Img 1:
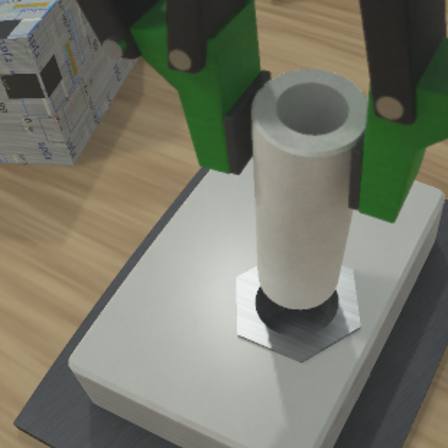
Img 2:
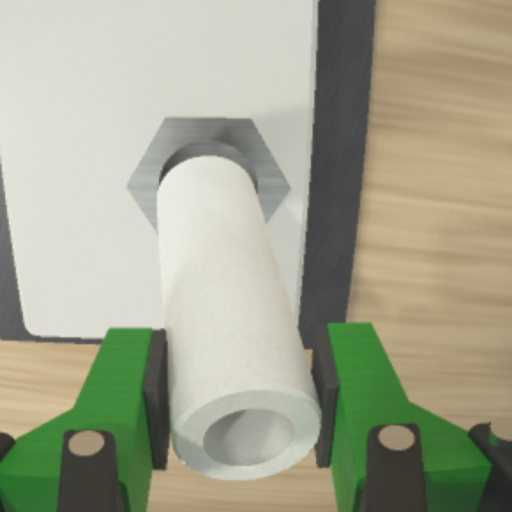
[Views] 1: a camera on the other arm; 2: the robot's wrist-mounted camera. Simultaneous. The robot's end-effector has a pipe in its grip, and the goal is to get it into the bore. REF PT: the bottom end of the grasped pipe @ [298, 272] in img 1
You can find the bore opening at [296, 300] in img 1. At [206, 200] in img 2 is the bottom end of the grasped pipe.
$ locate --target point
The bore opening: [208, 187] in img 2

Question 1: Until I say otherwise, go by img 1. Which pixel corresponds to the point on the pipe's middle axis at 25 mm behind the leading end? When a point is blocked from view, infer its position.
[302, 228]
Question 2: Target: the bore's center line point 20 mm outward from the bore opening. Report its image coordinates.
[295, 260]
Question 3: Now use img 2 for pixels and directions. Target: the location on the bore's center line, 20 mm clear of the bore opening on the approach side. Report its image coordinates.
[205, 220]
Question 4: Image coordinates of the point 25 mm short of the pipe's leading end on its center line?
[217, 261]
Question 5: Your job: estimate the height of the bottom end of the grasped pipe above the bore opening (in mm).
12.1
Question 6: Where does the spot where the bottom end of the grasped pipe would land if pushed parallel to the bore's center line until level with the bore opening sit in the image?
[207, 181]
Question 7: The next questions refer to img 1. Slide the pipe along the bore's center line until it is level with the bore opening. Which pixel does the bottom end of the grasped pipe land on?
[299, 296]
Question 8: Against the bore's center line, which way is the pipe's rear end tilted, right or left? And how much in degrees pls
3 deg right
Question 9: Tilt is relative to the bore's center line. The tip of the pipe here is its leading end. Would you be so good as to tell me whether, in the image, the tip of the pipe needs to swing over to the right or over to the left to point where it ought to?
It needs to swing 3° over to the right.
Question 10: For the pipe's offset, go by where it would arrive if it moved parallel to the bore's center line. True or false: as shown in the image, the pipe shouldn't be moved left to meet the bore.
False
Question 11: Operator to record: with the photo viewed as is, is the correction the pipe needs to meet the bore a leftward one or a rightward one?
Leftward
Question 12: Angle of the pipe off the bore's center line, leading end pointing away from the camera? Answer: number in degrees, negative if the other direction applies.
10
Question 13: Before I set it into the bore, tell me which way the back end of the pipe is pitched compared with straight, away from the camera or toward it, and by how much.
Toward the camera by 10°
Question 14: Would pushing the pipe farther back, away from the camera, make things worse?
Yes
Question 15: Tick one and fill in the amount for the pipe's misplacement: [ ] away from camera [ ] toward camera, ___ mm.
Away from camera, 1.6 mm
